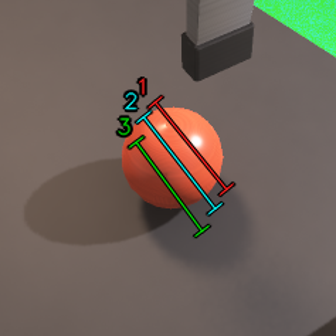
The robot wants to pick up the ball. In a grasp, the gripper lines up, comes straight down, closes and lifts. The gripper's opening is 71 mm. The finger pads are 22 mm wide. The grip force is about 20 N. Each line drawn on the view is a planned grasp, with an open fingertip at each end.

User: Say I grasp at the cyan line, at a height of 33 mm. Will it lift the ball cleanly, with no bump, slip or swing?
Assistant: Yes.
